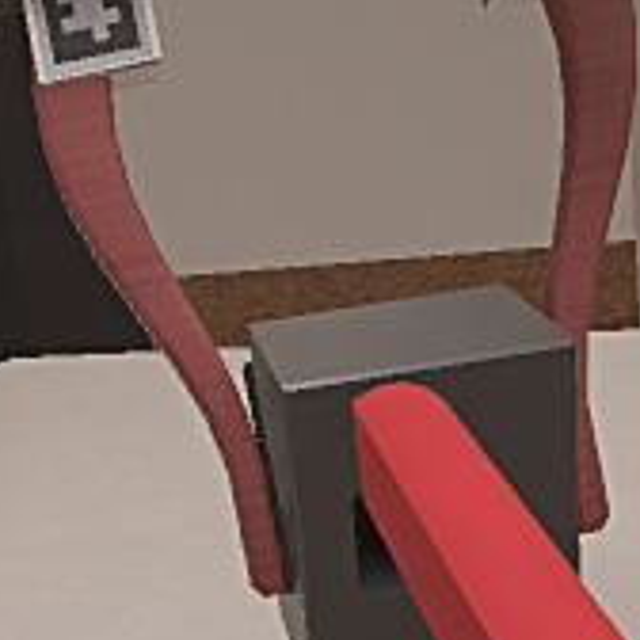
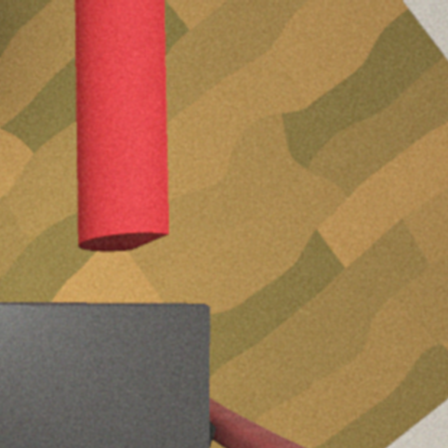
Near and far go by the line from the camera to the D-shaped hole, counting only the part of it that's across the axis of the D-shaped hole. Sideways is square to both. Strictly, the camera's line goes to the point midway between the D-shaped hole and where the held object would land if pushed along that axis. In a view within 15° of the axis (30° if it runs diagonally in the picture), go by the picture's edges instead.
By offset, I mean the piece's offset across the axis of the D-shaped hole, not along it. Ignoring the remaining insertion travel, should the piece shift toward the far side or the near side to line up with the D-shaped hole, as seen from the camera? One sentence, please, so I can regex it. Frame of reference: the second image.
It should shift toward the far side.

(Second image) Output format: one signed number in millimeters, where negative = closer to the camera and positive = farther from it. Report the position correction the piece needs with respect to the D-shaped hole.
15.0

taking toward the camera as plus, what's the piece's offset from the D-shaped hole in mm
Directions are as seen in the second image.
+15.0 mm

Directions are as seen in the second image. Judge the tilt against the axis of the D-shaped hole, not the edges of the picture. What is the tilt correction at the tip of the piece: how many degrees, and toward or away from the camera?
2° away from the camera

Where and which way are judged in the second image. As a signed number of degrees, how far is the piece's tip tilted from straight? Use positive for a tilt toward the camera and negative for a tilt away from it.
+2°

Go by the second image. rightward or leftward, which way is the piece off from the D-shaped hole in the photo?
rightward
